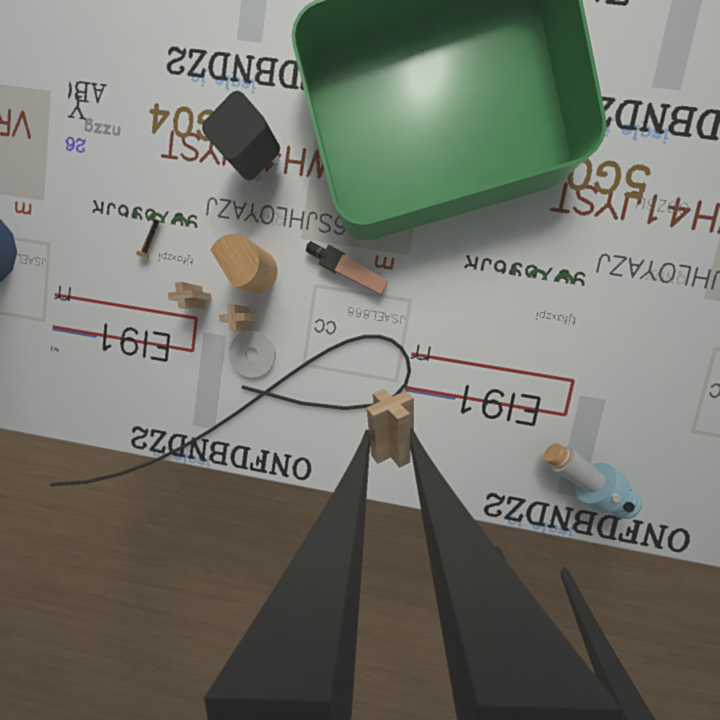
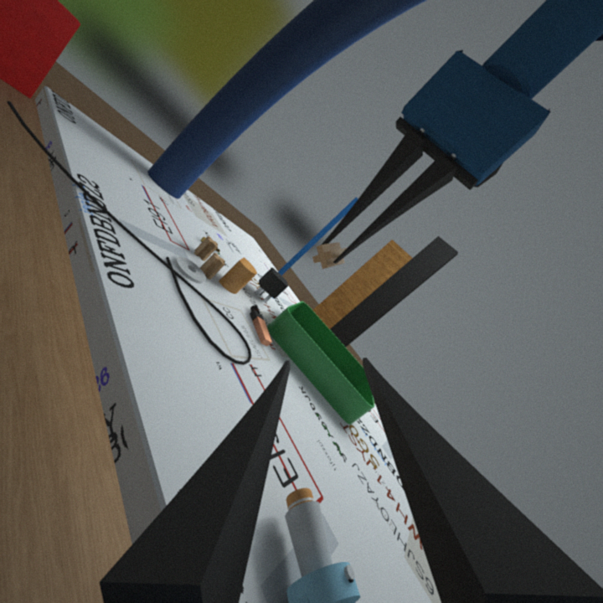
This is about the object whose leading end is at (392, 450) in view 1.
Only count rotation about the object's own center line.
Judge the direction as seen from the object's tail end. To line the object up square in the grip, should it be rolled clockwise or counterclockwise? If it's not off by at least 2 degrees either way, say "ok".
Clockwise
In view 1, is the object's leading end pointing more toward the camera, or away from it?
Away
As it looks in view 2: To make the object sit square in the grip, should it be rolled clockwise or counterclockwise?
Counterclockwise
